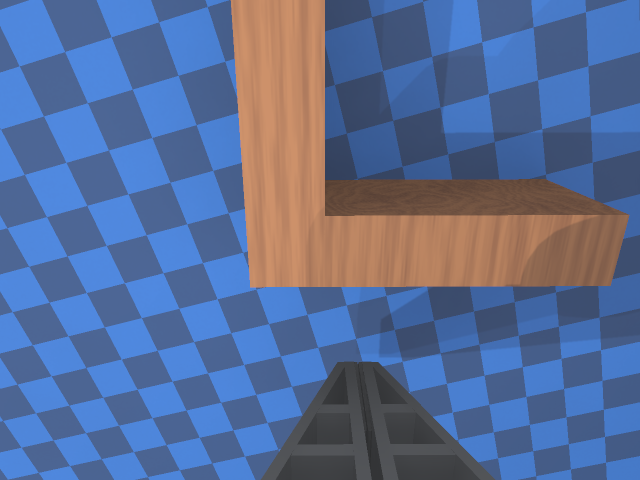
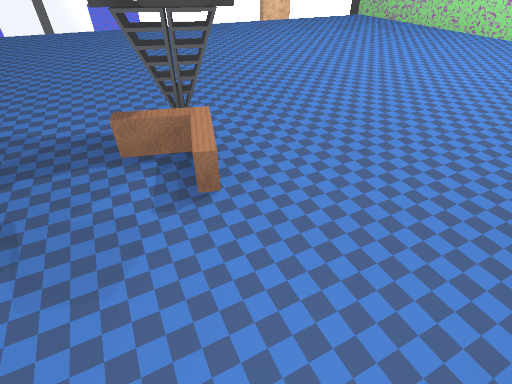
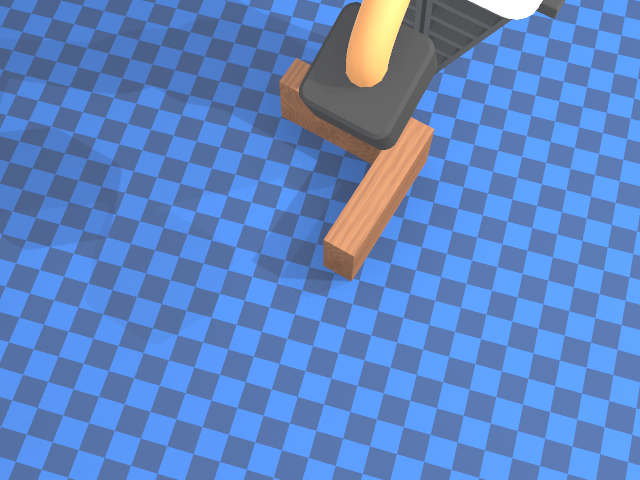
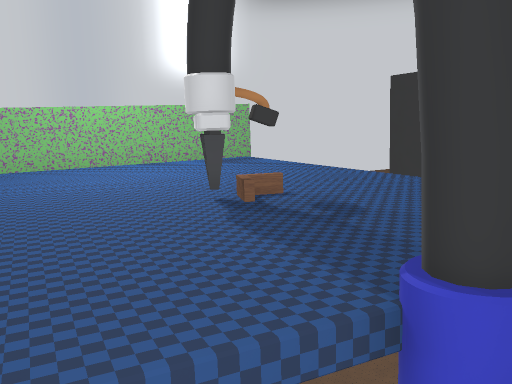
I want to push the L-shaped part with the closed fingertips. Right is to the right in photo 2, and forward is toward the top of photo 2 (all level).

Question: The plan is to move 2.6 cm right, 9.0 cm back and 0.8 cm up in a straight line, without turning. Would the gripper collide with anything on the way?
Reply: Yes
